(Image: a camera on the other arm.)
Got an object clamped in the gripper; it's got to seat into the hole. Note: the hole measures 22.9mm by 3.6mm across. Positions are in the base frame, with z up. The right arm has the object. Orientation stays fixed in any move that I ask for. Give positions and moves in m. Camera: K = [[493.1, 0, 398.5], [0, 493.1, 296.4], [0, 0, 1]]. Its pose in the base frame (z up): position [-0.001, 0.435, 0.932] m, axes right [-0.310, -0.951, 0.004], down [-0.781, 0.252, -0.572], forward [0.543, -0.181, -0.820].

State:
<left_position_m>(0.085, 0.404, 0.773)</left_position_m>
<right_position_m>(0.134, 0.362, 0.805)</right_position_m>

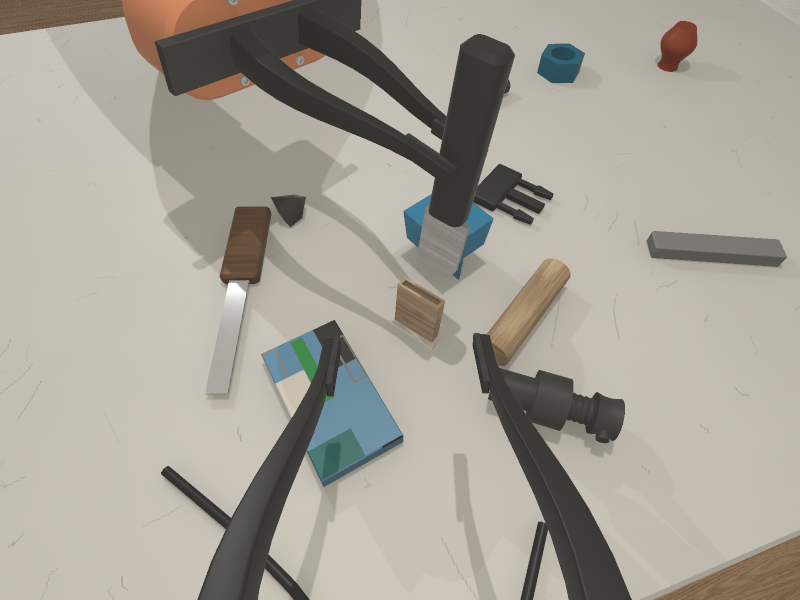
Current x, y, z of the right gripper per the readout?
(0.134, 0.362, 0.805)
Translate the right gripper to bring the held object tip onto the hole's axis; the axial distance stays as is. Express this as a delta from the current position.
(0.000, 0.006, 0.000)
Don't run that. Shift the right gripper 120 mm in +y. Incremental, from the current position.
(0.000, 0.120, 0.000)
